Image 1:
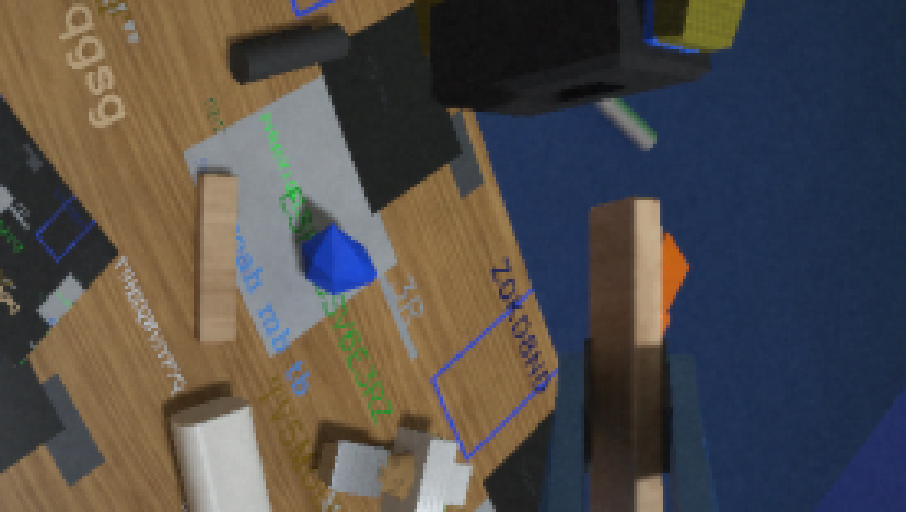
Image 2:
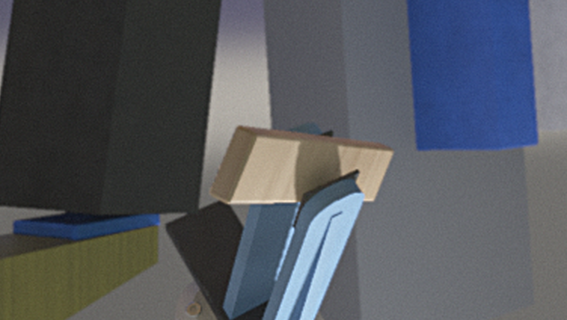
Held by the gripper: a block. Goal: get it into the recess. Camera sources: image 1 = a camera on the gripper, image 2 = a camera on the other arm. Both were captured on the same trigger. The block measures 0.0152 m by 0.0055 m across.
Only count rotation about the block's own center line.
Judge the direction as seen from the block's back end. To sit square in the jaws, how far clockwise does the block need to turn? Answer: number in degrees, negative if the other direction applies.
-29
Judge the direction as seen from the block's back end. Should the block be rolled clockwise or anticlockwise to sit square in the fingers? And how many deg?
Anticlockwise, 29 degrees
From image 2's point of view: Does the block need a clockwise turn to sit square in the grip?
Yes
